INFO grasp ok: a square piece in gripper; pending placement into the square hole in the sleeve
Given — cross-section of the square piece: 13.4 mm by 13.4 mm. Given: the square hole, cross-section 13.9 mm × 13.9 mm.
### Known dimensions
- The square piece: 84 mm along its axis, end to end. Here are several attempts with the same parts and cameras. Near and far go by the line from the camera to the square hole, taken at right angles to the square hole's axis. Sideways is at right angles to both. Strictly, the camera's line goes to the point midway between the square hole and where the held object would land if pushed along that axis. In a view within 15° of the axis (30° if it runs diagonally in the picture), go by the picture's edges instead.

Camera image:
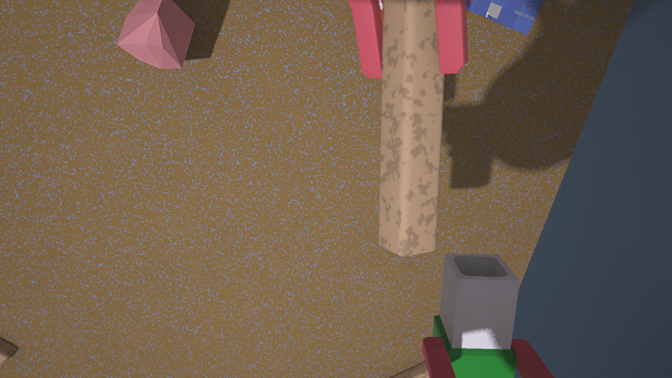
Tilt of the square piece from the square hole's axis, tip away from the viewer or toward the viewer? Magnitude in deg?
5° toward
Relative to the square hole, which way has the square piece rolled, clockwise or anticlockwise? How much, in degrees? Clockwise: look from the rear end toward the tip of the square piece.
29° anticlockwise
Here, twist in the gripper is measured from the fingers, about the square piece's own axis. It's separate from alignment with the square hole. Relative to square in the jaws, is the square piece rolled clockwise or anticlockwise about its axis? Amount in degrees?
31° clockwise
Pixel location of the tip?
x=406, y=247

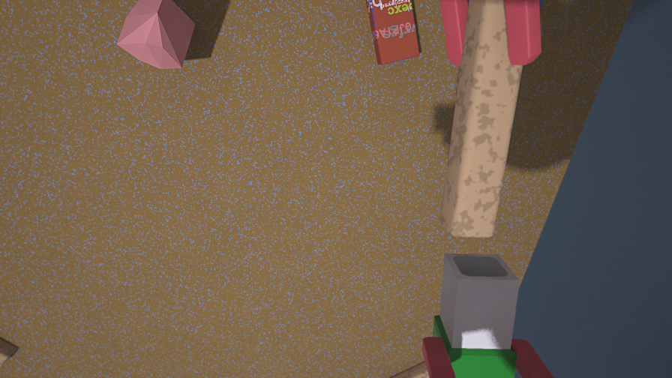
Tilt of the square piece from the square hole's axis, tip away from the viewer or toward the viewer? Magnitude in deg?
1° toward
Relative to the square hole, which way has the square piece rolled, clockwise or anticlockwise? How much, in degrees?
8° anticlockwise
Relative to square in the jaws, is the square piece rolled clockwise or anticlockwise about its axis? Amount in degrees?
23° clockwise
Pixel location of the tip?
x=465, y=229
